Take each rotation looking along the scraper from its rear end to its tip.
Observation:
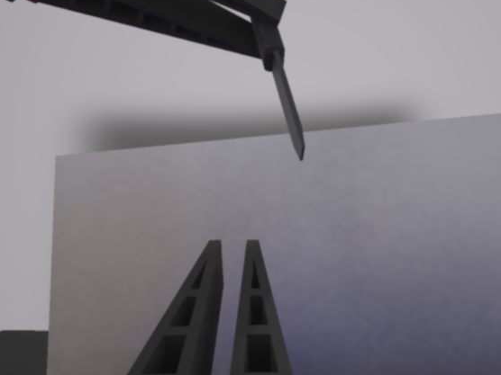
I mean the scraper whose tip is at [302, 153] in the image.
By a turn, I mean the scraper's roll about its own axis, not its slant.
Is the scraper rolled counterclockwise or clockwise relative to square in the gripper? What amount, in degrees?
20 degrees clockwise

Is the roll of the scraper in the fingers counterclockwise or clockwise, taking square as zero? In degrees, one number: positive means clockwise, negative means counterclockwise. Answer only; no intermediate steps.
20
